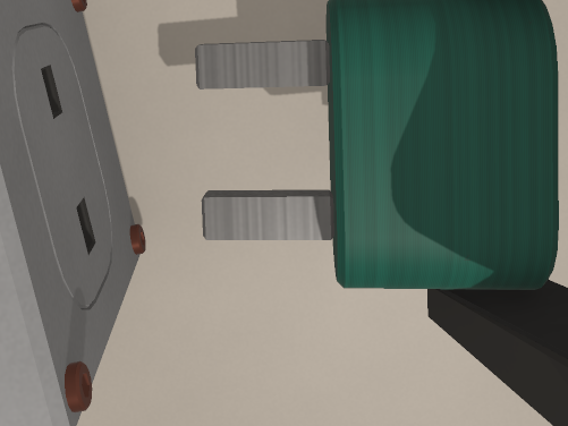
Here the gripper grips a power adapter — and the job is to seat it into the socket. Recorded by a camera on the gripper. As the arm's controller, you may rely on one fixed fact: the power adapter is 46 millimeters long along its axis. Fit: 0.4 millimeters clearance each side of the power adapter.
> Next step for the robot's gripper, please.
Tilt the power adapter's tail end 11° up in the image and 3° farther from the camera, pivoting on its tip. Twist it 3° counterclockwise, as seen from its tail end. Move the power adapter 1.5 mm up in the image and 5.4 mm farther from the camera. Then slide it straight in.
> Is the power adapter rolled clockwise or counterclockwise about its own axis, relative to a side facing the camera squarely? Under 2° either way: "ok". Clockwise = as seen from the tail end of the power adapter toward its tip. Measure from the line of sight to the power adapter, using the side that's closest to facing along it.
counterclockwise
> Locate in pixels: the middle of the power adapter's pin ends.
(200, 141)
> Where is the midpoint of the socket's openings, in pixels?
(69, 159)
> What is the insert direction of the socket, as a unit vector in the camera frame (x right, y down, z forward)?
[-0.97, 0.21, 0.07]
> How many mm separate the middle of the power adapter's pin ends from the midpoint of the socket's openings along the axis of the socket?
21.3 mm
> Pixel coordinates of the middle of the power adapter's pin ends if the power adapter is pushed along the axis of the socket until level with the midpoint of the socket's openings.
(60, 170)
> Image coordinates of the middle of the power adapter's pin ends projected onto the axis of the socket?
(202, 130)
